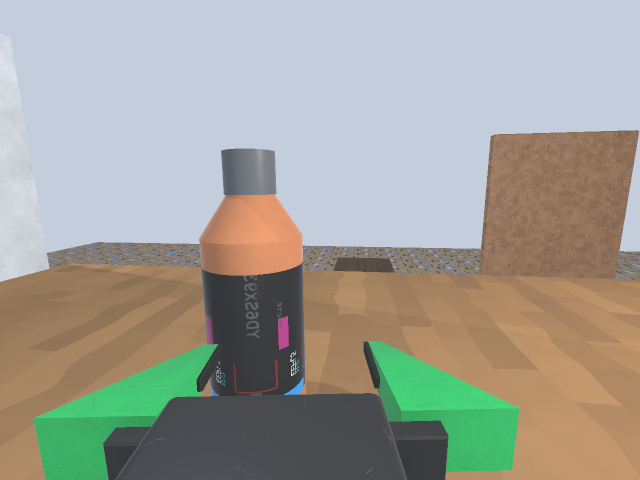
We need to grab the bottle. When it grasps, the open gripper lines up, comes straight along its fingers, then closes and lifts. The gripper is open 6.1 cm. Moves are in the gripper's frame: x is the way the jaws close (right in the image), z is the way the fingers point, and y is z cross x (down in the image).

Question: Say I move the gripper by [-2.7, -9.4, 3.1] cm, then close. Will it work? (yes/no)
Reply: no

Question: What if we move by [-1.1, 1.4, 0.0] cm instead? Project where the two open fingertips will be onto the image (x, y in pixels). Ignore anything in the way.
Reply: [200, 378] and [338, 376]

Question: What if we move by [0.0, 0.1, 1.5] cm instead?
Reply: [232, 332] and [358, 330]

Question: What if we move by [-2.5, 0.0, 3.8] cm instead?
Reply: [198, 313] and [308, 311]

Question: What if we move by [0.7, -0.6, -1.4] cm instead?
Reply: [228, 352] and [386, 349]
